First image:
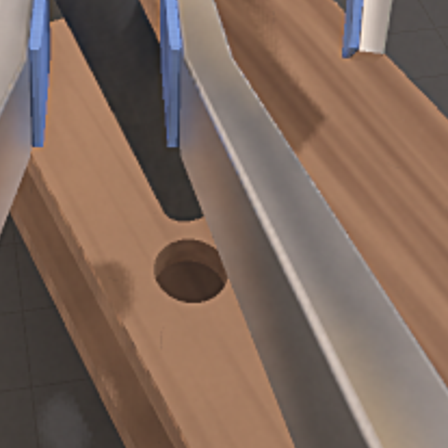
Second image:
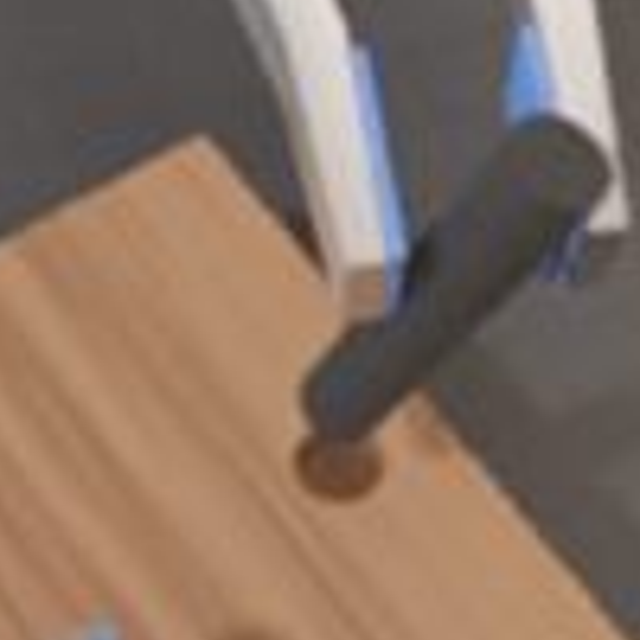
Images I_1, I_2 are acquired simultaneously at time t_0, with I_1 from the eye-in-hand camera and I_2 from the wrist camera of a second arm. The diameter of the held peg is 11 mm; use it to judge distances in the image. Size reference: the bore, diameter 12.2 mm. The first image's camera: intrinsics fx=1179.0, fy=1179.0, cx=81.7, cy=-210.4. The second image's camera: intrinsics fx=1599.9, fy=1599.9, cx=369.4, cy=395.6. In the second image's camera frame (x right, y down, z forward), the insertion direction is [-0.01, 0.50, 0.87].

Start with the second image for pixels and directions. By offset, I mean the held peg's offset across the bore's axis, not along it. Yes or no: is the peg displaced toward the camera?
Yes
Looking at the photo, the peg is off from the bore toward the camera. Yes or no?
Yes
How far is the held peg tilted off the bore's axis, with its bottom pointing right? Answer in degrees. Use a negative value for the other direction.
-22.9
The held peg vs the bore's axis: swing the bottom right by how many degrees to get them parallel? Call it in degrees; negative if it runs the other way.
22.9
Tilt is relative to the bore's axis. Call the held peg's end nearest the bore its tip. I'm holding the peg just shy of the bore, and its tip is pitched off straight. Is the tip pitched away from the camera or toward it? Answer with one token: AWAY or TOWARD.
AWAY
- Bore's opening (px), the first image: x=190, y=270
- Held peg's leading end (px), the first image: x=193, y=194
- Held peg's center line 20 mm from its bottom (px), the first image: x=146, y=99
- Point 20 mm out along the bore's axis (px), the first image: x=194, y=186
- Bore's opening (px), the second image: x=339, y=461
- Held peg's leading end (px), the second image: x=339, y=402
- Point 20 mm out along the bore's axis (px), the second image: x=337, y=384
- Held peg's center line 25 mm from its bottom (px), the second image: x=428, y=306
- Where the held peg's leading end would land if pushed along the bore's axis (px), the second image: x=341, y=468
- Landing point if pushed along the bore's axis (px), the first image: x=190, y=265
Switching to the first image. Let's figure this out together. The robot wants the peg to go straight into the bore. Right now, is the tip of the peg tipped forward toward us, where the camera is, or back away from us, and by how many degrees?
Forward toward us, 4.2 degrees.
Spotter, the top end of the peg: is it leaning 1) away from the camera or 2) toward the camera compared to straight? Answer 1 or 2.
1
